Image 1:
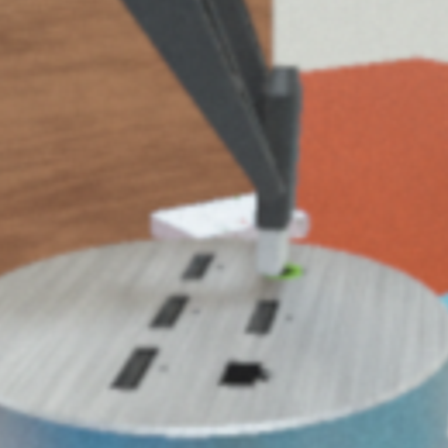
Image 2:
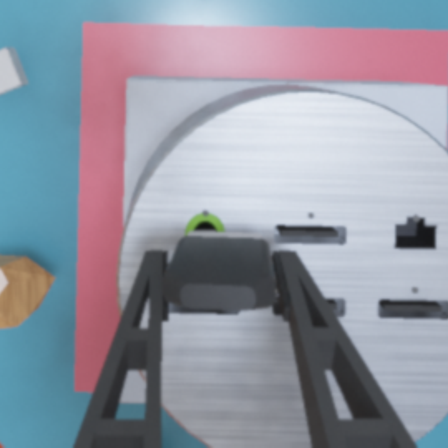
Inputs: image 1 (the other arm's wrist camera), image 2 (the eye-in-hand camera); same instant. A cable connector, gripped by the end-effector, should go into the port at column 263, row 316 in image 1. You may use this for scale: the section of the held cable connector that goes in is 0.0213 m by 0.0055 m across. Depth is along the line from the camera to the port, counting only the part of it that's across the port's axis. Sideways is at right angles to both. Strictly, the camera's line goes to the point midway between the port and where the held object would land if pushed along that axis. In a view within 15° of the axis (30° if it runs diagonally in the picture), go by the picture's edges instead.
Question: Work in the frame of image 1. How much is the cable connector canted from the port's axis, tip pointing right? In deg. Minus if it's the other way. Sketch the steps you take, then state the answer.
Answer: Tip at x=271, y=265
30 mm back along its center line: x=280, y=142
If it were straight, that would be at x=272, y=145
The difference has a component of 7.5 px right
At about 4.22 px/mm, that's 7.5 / 4.22 = 1.8 mm
Its tail end leans asin(1.8 / 30) = 3° that way, so its tip points left
Final answer: -3

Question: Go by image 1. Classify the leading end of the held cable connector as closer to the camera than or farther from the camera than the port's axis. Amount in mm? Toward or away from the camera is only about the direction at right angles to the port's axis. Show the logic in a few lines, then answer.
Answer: Image 1: tip at x=271, y=265, port at x=263, y=316
Image 2: tip at x=224, y=241, port at x=310, y=234
Let g be the gap along the axis, d the offset away from image 1's camera, and s the offset to the right in image 1
s ≈ 2.0 mm
In image 1 it looks 12.4 mm out along the axis: 0.93 g + 0.37 d = 12.4
In image 2 it looks -20.3 mm across the axis (right is positive): -0.84 d + 0.54 s = -20.3
Solving: g = 3.2 mm, d = 25.5 mm
Final answer: 25.5 mm farther

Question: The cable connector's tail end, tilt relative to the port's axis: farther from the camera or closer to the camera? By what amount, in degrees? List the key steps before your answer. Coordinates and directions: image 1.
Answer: If it were straight, the cable connector would be seen about 71° from end-on
It's seen about 78° from end-on
Its tail end leans 78 - 71 = 7° farther from the camera, so its tip points closer to the camera
Final answer: 7° farther

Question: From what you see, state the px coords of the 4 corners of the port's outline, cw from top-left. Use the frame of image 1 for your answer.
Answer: x=257, y=299, x=282, y=300, x=268, y=335, x=242, y=334

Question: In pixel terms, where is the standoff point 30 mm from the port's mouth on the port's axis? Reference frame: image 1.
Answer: x=263, y=186

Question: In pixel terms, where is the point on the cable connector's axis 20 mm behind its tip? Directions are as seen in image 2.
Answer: x=222, y=260

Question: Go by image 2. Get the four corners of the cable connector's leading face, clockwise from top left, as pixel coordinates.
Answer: x=187, y=230, x=262, y=233, x=262, y=252, x=187, y=250

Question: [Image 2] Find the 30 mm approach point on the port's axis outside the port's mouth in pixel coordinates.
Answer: x=338, y=269

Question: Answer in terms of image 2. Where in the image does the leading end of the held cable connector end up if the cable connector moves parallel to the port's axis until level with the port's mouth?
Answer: x=223, y=238

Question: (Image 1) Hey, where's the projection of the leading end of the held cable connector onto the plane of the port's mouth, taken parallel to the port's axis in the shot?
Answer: x=271, y=278
